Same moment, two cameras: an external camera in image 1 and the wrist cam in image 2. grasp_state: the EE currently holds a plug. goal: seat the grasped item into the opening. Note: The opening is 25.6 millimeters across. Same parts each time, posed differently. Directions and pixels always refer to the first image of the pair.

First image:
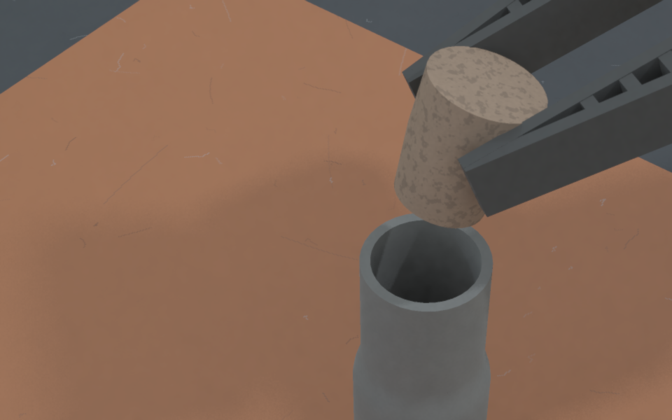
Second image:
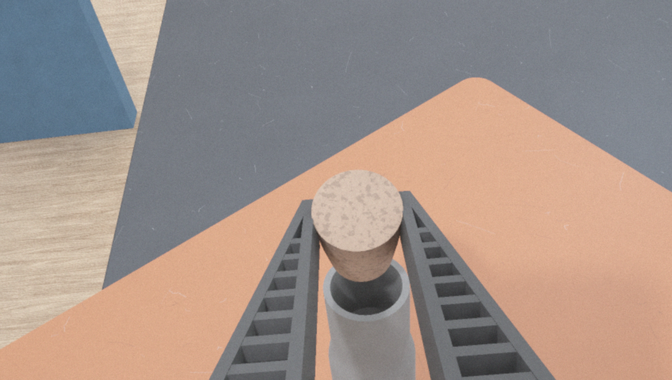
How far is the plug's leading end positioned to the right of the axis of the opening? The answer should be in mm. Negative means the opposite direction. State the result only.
2.4
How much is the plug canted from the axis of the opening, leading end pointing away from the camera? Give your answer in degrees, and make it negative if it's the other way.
-8
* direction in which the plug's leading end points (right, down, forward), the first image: [-0.27, 0.74, 0.61]

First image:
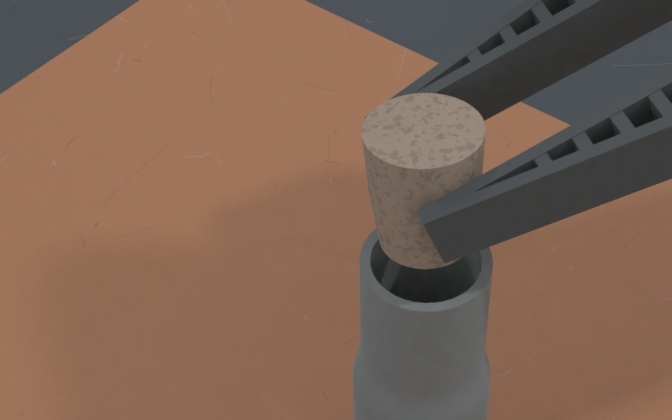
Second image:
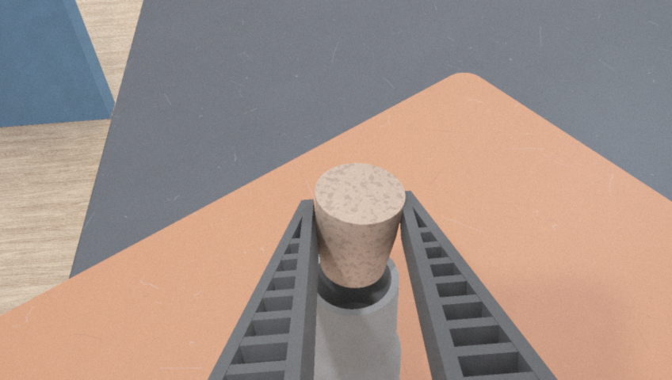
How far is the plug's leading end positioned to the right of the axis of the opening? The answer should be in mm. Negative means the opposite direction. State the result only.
-0.2
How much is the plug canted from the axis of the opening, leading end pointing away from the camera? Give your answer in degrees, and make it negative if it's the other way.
-4
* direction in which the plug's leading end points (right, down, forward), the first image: [0.06, 0.75, 0.66]

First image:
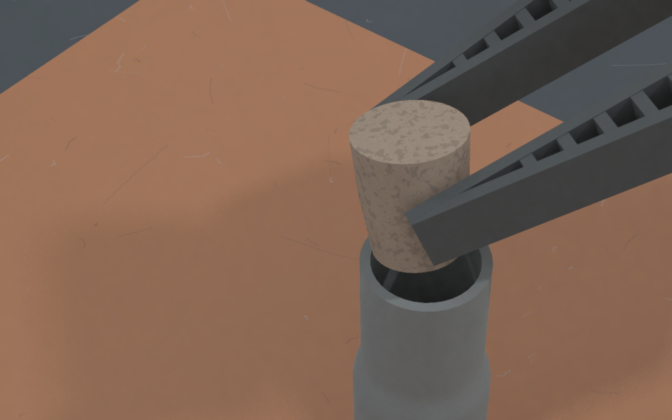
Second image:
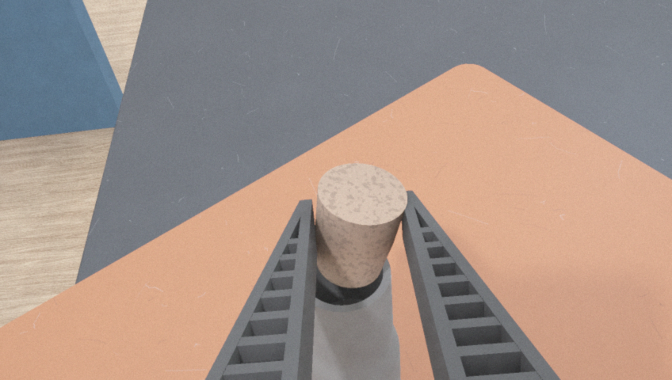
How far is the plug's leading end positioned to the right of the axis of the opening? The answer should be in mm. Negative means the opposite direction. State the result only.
-2.0
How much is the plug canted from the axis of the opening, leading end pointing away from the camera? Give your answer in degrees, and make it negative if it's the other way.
-10
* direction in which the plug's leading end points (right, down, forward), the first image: [0.09, 0.82, 0.57]
